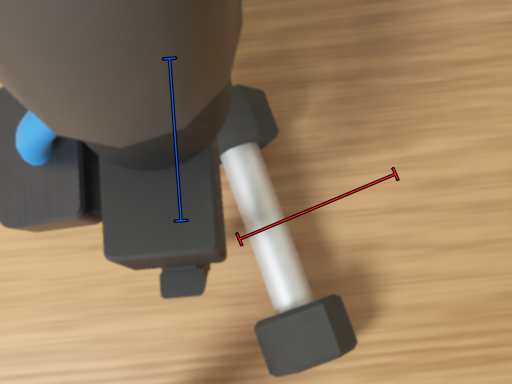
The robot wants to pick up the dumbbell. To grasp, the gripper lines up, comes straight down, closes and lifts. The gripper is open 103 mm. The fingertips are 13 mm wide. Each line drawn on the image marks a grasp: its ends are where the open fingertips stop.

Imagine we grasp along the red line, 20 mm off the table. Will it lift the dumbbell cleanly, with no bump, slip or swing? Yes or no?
Yes

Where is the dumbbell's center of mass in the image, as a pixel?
[266, 227]
